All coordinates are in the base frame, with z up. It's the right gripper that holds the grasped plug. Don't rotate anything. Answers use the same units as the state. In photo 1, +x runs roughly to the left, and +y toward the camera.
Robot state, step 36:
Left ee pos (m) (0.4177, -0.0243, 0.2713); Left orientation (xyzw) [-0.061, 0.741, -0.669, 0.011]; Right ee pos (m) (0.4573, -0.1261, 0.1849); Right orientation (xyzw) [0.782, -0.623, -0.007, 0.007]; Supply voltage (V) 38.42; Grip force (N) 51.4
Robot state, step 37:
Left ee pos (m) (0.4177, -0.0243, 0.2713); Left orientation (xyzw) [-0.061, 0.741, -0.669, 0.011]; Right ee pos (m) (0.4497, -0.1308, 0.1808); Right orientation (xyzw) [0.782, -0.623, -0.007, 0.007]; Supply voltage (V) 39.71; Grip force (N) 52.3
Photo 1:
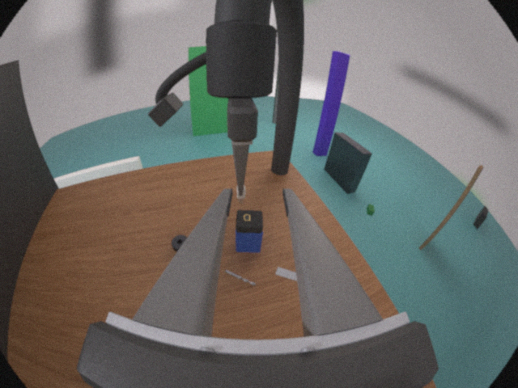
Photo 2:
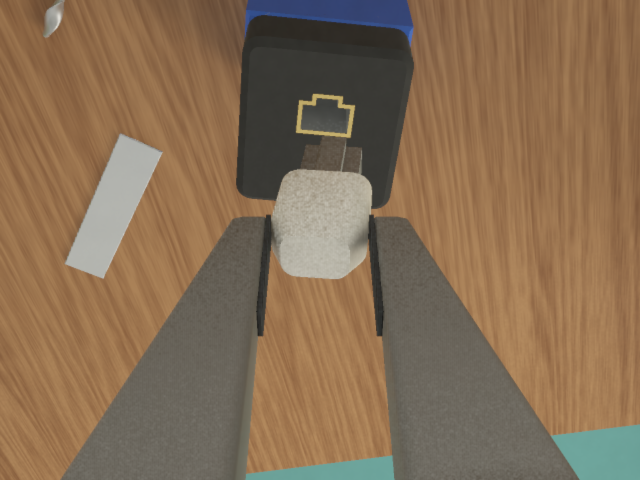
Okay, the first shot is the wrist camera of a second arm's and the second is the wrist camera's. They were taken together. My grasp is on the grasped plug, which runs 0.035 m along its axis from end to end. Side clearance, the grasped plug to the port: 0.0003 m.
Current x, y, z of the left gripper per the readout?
(0.4177, -0.0243, 0.2713)
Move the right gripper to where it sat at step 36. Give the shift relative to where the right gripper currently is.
(0.0076, 0.0047, 0.0041)
